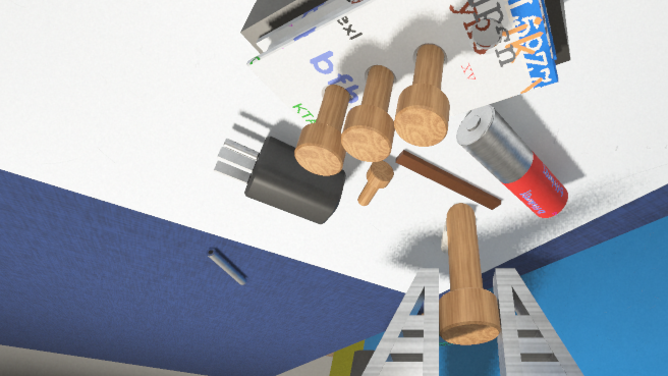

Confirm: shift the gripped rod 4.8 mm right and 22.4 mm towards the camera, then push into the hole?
No. Tilt the gripped rod's back end 7° left and 5° away from the camera, pivoting on its tip. Then make that move, and guide it straight in.
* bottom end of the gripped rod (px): (459,206)
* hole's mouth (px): (486,36)
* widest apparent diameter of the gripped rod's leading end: 13 px
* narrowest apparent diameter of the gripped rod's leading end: 8 px
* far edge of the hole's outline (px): (485,51)
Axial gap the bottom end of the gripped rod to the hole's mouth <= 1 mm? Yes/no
no
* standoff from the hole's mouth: 37.5 mm
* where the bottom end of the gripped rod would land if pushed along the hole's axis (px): (466,107)
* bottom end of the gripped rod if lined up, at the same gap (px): (483,146)
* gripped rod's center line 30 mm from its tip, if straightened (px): (453,313)
